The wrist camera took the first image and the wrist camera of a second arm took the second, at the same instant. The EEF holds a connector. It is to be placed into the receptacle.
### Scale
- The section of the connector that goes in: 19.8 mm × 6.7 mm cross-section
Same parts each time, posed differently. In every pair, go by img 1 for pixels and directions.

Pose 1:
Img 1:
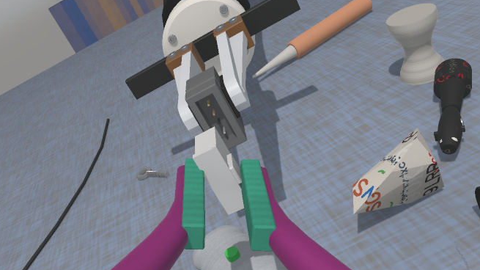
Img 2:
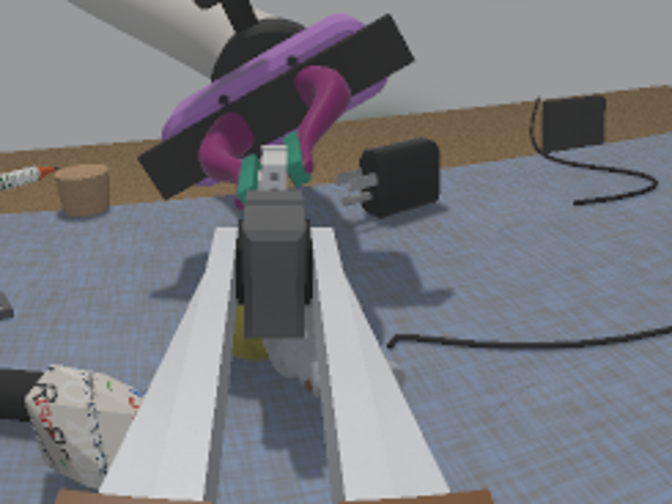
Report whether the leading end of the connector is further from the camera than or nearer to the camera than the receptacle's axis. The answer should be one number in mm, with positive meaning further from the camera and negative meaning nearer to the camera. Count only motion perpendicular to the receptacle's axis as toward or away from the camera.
0
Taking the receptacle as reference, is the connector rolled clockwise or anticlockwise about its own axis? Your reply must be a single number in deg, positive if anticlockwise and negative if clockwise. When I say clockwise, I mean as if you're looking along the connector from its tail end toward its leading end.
0
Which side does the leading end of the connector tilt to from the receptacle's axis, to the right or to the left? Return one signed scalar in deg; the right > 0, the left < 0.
0
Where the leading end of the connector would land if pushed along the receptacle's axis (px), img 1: (216, 121)

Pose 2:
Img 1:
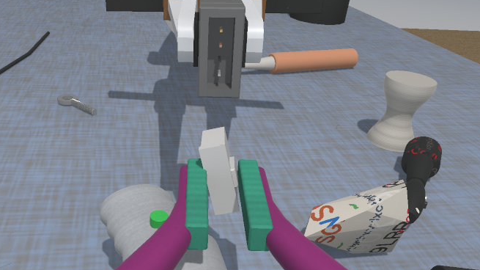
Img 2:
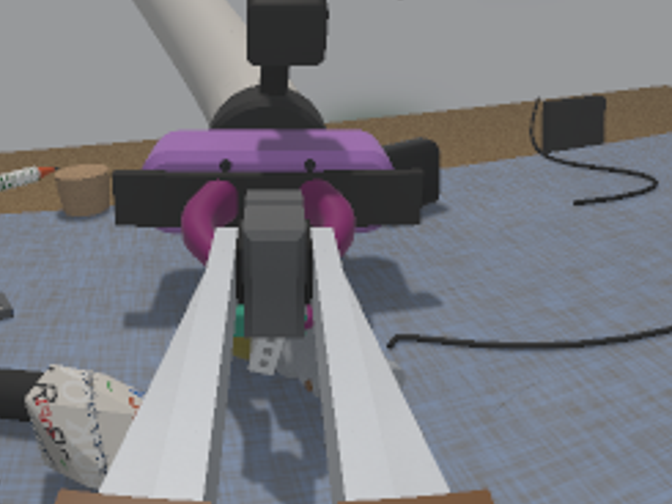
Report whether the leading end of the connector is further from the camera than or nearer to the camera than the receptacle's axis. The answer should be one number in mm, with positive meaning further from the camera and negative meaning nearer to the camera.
31
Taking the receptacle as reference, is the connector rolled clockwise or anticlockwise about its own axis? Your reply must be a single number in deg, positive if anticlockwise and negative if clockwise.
14
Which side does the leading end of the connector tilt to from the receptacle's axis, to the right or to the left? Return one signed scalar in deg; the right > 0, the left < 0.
2
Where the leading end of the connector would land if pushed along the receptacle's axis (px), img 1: (219, 153)

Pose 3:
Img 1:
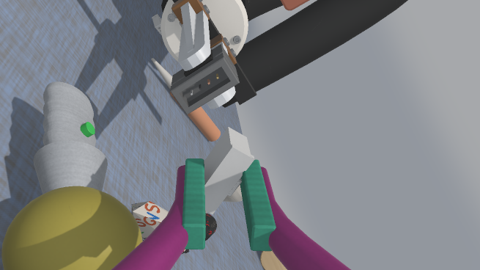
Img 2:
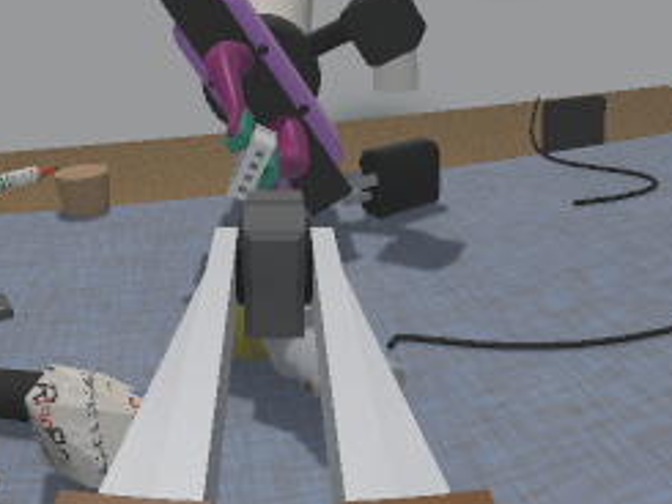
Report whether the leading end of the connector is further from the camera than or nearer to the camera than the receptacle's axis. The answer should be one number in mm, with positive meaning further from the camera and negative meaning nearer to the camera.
6
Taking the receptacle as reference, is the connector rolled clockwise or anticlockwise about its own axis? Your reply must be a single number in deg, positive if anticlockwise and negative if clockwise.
26
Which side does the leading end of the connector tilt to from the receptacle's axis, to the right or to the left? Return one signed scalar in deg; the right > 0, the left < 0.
0
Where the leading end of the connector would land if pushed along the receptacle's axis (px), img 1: (214, 100)

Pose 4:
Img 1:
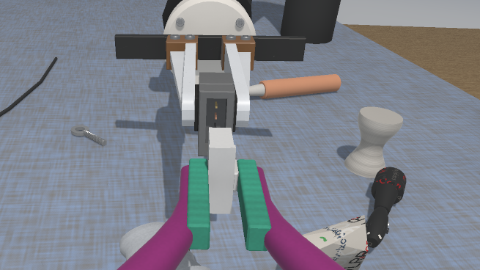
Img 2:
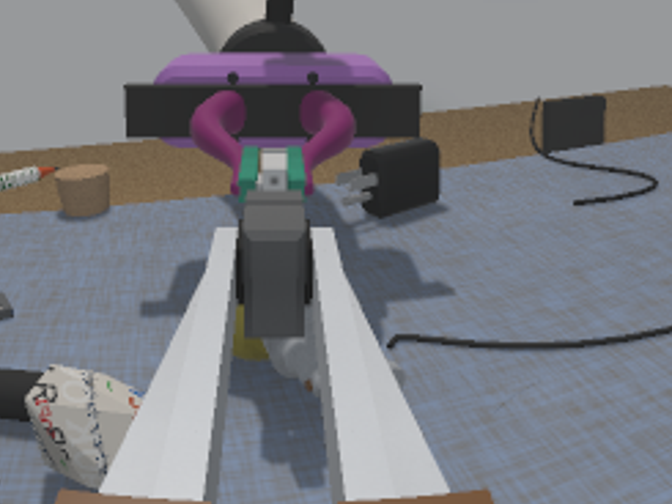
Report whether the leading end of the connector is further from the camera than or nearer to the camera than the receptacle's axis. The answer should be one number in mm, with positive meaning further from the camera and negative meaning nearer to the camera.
0
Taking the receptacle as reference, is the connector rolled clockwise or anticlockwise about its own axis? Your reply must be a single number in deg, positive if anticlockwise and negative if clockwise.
0
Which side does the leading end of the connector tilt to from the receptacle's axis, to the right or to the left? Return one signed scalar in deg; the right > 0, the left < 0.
0
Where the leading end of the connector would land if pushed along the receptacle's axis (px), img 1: (215, 125)

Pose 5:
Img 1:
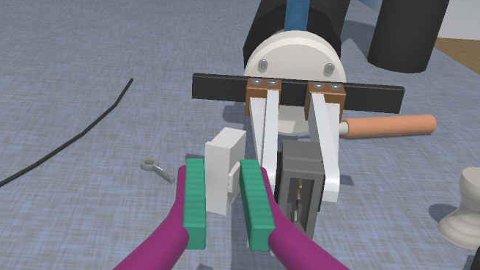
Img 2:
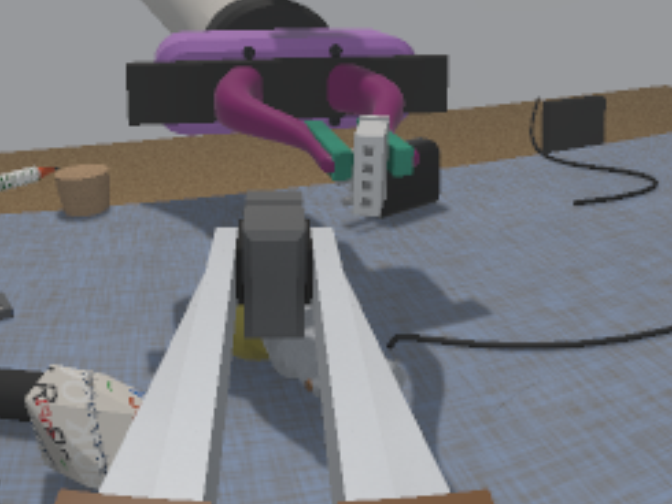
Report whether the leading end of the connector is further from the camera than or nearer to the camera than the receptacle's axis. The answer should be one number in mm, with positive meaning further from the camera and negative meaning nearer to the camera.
-16
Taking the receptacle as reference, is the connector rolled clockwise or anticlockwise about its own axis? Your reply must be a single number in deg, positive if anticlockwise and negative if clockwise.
0
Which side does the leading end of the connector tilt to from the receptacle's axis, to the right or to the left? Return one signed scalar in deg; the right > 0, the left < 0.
13
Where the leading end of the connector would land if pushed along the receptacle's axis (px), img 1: (234, 156)
